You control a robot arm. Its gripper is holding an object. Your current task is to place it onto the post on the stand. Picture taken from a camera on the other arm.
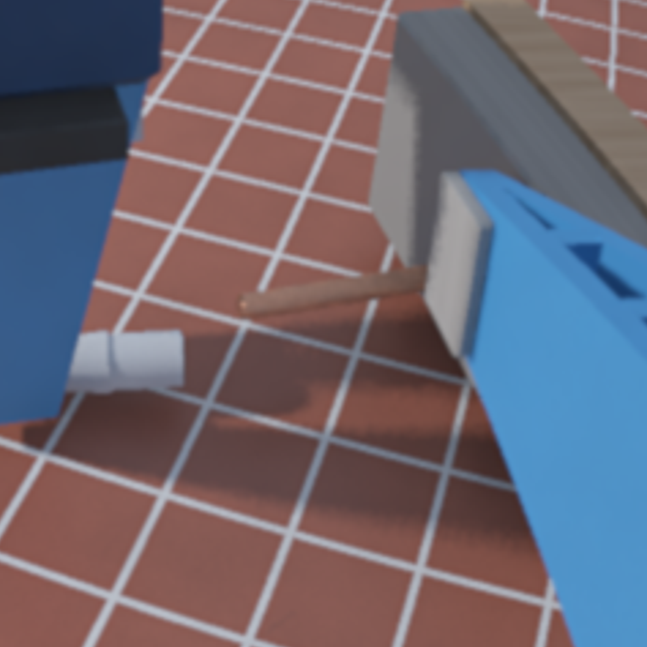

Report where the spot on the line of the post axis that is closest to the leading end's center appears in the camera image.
[182, 316]

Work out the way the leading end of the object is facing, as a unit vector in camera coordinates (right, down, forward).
[1.00, -0.05, -0.04]

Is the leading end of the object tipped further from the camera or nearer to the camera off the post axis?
nearer

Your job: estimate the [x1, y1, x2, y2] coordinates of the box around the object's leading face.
[181, 330, 184, 386]

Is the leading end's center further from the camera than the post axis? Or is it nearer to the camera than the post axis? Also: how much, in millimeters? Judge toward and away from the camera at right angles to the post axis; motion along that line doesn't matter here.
6 mm further

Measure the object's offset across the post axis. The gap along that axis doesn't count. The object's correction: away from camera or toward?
Toward the camera.

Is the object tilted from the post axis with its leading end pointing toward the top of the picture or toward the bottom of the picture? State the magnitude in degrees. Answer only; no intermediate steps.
6° down

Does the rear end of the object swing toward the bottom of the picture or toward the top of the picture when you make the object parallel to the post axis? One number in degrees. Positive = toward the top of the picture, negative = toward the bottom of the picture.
-6

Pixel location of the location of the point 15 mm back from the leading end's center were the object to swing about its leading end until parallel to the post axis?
[111, 369]

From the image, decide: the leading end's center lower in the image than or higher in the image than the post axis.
lower

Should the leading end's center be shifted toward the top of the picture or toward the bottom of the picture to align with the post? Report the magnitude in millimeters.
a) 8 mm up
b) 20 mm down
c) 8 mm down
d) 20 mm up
a

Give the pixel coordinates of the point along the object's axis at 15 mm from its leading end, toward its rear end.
[109, 361]

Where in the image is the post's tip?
[238, 308]

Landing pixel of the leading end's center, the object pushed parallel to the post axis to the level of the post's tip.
[238, 349]
